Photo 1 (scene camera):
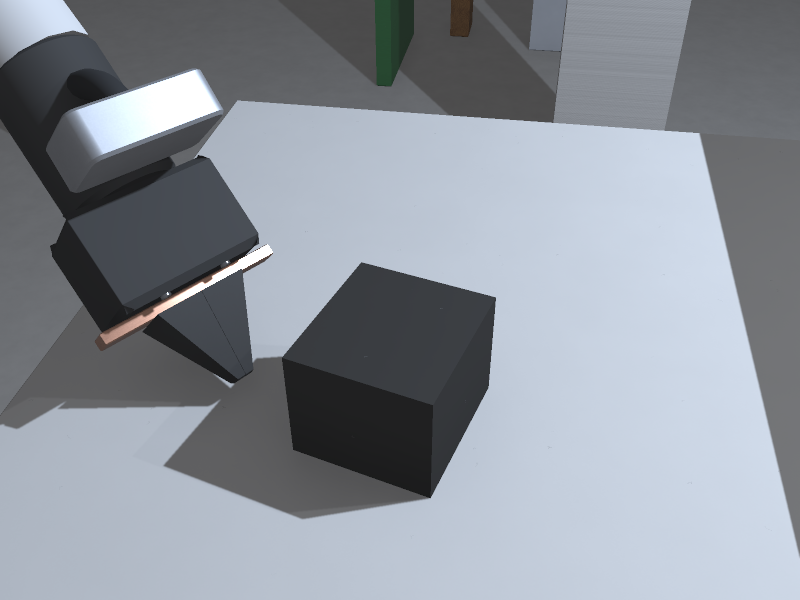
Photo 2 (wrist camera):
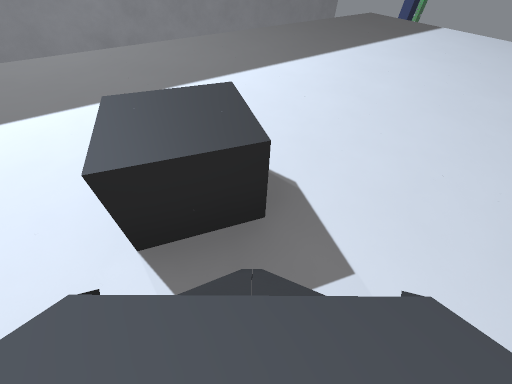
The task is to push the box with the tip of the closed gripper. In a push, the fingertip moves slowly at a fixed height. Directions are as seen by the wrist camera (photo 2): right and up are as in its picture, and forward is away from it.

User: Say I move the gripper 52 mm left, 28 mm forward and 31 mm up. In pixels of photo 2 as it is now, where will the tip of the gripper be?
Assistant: (163, 207)

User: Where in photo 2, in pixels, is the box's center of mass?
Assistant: (187, 160)

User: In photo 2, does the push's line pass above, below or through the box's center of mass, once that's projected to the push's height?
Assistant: Below it

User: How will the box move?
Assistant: It slides, and turns clockwise by about 25° (seen from above).
